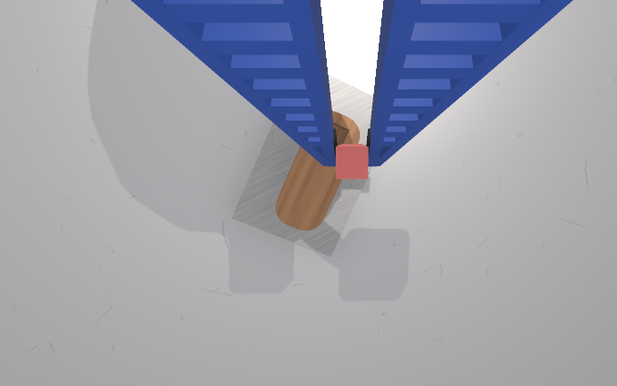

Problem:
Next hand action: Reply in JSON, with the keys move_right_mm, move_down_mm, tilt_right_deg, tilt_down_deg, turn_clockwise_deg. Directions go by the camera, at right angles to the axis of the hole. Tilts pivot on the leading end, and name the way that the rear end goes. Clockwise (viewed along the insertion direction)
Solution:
{"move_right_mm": -8.5, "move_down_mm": -9.2, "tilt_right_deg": 7, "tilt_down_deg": 3, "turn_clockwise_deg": 24}
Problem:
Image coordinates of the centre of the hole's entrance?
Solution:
[335, 135]
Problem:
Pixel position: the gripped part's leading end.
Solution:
[351, 152]
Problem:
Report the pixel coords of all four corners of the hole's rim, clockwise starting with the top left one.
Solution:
[330, 121], [349, 130], [340, 149], [322, 140]
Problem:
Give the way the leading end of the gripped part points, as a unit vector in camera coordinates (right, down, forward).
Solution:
[0.00, -0.07, 1.00]
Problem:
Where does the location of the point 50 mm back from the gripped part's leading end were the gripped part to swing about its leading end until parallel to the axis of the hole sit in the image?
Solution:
[367, 164]
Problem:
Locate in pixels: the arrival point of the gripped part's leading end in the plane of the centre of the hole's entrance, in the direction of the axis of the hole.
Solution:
[351, 152]
